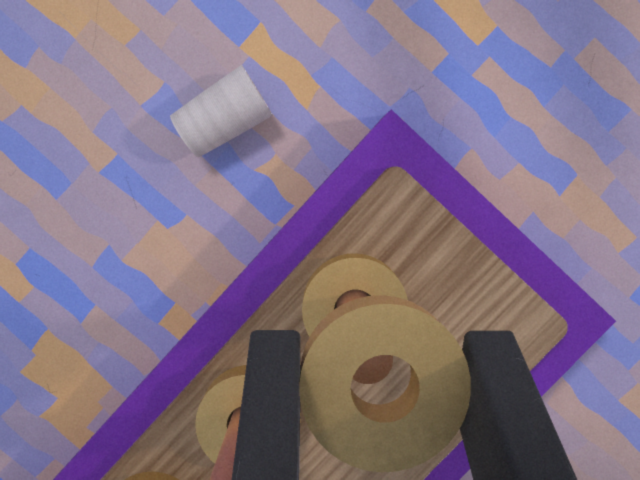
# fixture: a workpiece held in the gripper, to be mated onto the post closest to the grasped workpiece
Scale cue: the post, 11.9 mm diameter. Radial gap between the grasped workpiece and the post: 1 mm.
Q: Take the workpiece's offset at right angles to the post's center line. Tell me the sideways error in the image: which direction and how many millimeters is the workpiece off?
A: Right, 2 mm
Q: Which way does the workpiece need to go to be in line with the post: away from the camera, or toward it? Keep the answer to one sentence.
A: It needs to go away from the camera.
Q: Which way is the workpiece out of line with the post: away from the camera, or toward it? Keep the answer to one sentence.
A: It is out of line toward the camera.
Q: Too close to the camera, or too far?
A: Too close.
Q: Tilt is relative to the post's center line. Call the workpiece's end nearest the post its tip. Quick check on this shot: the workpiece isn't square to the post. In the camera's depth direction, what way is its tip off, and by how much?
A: Away from the camera, 2.2°
